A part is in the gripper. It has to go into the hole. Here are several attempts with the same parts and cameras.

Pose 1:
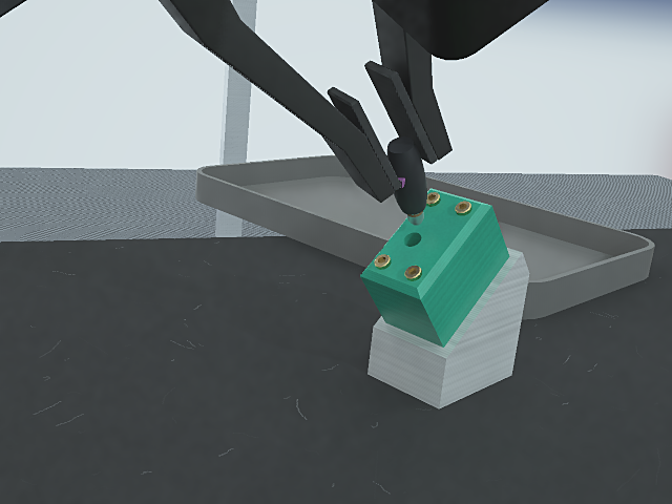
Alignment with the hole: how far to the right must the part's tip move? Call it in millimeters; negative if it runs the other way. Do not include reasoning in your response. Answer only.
-3.2
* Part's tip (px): (416, 221)

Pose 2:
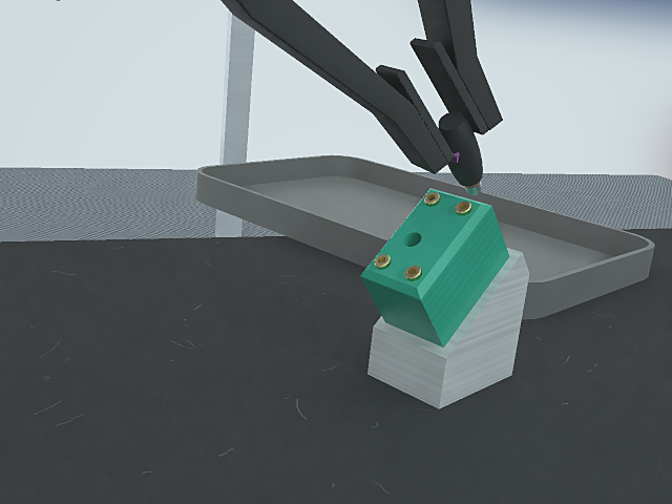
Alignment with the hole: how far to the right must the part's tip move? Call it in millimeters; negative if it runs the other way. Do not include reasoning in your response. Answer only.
-21.5
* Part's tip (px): (475, 191)

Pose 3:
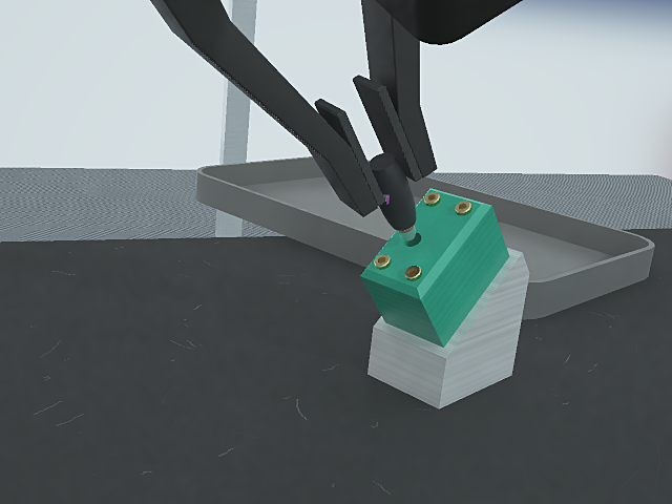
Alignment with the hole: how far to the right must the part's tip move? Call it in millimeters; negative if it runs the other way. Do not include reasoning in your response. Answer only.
0.5
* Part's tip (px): (409, 236)

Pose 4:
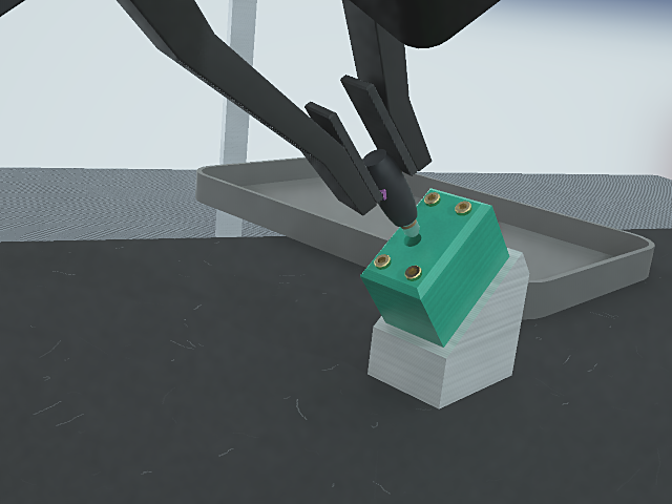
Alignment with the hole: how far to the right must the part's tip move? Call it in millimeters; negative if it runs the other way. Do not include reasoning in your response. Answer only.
-1.0
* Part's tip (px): (413, 233)

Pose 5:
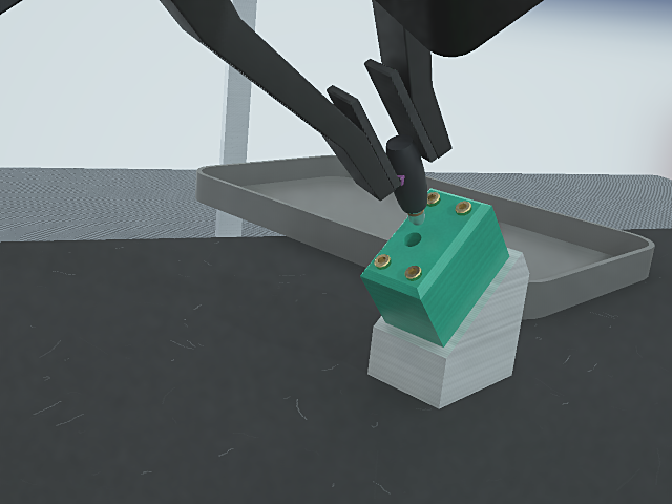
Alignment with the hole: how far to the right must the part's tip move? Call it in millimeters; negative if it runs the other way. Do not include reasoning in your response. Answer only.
-3.5
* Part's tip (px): (418, 221)

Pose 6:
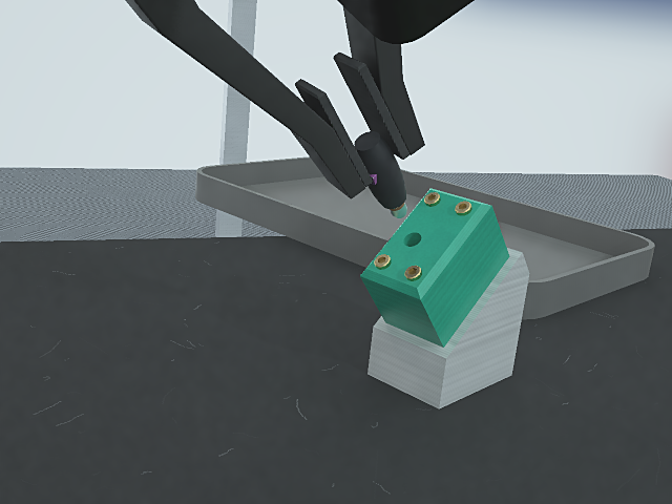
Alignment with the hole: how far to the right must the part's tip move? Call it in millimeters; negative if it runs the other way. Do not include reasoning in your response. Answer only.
0.0
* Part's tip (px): (400, 214)

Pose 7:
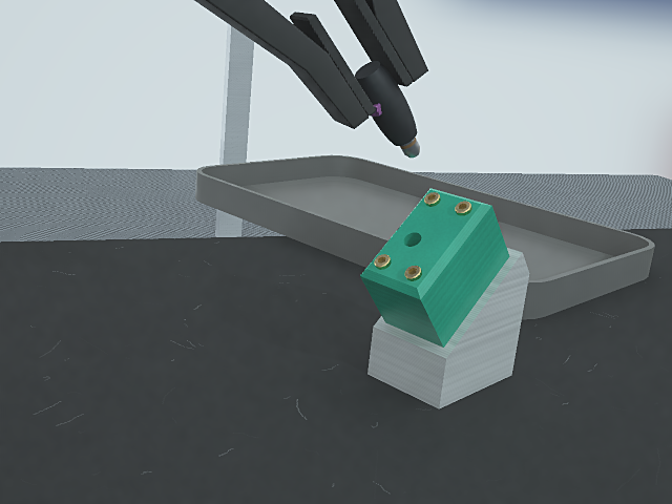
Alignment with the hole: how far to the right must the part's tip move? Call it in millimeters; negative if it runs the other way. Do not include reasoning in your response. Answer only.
-9.7
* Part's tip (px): (414, 154)

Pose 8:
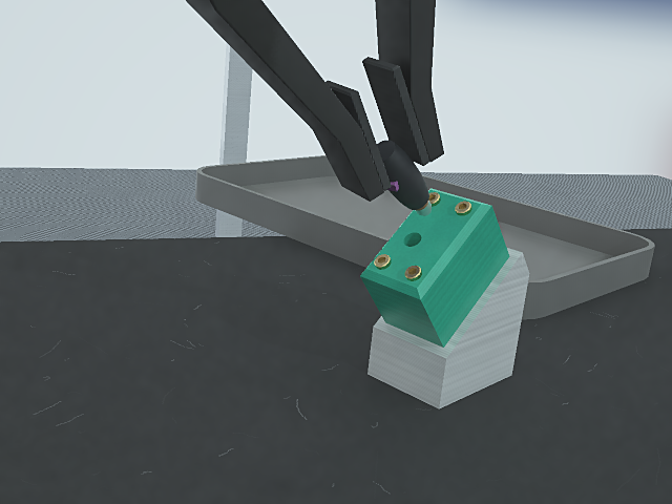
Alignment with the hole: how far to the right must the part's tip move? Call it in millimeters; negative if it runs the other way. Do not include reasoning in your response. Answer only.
-6.7
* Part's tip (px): (426, 211)
